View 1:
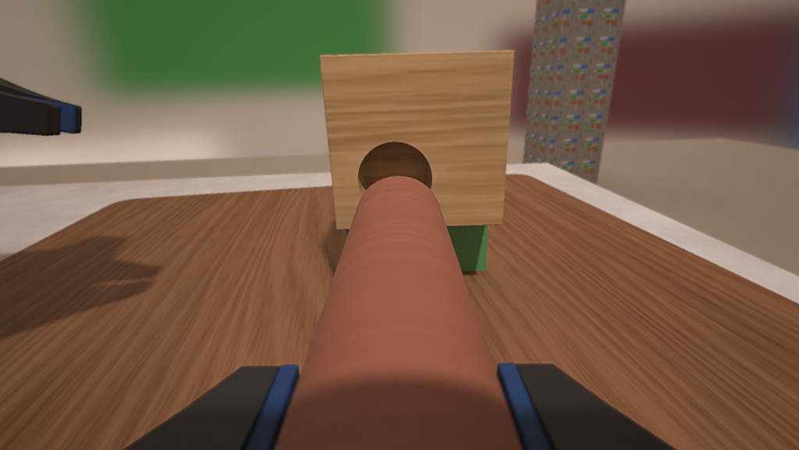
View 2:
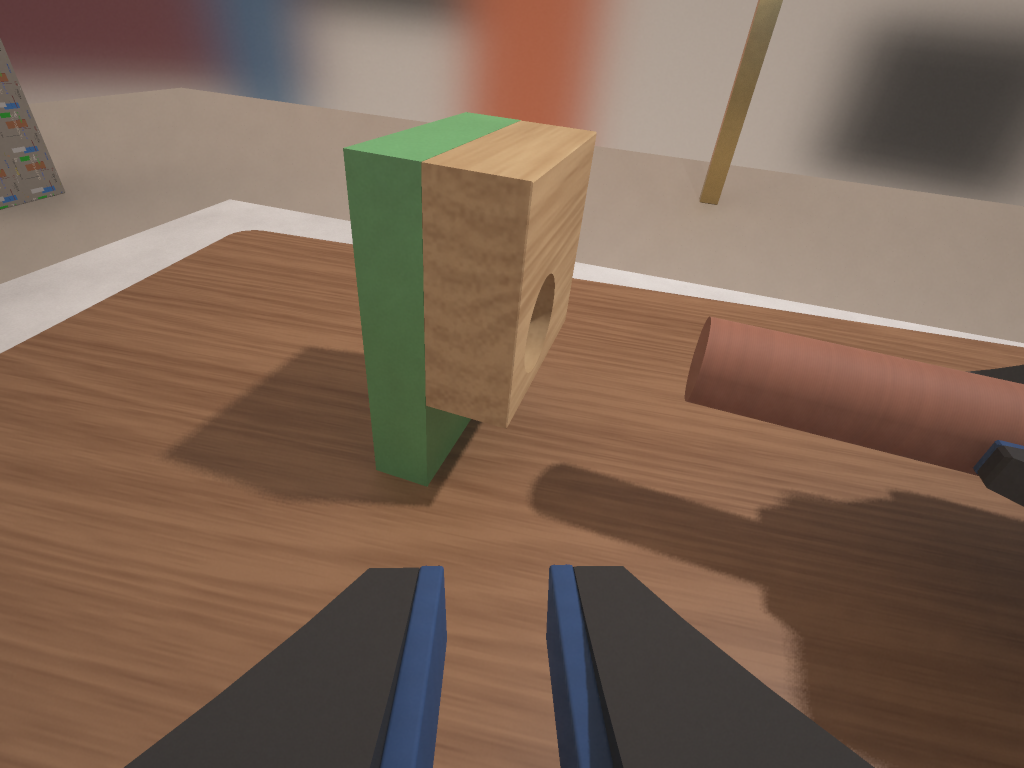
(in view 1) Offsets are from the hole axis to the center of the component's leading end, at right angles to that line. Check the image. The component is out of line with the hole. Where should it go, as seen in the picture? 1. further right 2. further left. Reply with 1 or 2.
2
